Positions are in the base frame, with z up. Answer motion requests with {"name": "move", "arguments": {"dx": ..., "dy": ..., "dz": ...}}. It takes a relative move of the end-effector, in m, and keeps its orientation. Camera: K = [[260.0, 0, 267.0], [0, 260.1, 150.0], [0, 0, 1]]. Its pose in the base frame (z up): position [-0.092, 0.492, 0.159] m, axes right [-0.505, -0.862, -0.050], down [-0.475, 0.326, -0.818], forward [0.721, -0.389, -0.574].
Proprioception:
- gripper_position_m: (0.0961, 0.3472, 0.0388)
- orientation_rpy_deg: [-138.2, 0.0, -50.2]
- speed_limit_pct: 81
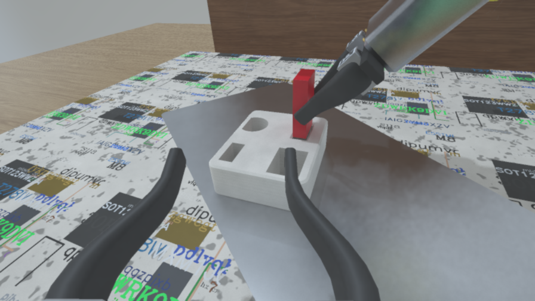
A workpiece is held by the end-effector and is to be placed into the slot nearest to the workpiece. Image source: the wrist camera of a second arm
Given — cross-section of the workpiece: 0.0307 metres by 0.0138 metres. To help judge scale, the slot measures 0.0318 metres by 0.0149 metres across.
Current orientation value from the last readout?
[-138.2, 0.0, -50.2]
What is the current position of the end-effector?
(0.0961, 0.3472, 0.0388)
